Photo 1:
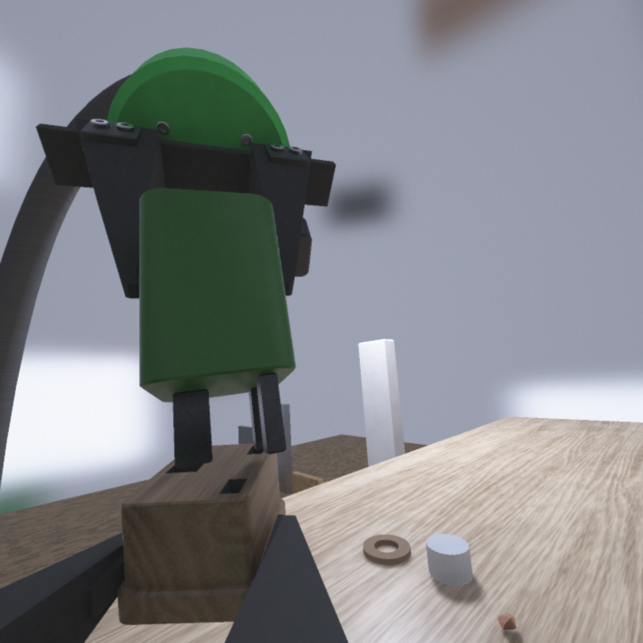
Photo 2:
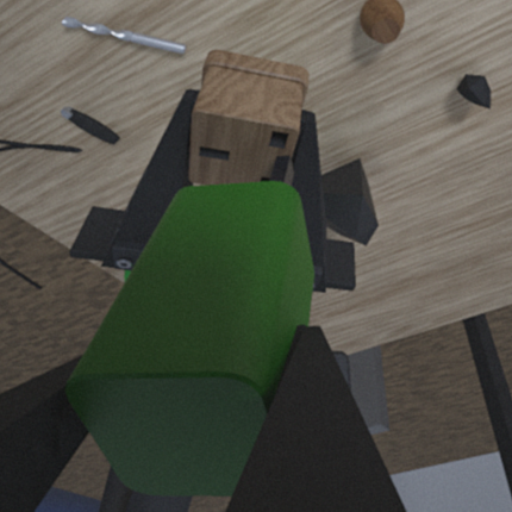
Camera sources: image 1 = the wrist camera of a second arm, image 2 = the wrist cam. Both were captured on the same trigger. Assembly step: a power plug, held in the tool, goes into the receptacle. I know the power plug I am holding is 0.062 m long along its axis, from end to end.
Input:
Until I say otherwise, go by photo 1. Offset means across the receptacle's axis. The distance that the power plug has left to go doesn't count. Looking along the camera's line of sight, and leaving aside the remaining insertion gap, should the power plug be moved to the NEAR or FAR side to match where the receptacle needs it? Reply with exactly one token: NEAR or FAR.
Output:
FAR
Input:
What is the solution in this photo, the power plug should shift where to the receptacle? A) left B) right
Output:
A
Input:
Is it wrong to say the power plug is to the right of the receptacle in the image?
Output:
No
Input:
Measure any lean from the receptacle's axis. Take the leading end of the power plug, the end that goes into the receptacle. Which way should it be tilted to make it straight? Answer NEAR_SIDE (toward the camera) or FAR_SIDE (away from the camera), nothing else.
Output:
FAR_SIDE
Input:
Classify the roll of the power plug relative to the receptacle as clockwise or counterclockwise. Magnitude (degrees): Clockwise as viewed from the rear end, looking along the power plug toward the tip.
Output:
Counterclockwise, 22 degrees
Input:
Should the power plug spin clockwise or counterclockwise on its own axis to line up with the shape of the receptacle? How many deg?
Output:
Clockwise, 22 degrees
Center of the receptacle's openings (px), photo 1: (212, 467)
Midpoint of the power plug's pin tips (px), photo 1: (228, 458)
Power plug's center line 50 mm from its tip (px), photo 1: (214, 271)
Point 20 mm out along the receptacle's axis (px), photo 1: (207, 392)
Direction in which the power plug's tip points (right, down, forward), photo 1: [0.17, 0.94, -0.29]
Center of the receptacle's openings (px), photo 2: (240, 157)
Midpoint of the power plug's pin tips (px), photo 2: (260, 195)
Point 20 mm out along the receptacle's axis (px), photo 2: (226, 220)
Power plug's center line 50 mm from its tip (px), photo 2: (207, 368)
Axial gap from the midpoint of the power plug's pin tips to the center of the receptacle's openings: 6 mm
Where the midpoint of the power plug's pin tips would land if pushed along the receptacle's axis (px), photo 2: (262, 179)
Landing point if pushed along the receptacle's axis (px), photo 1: (229, 482)
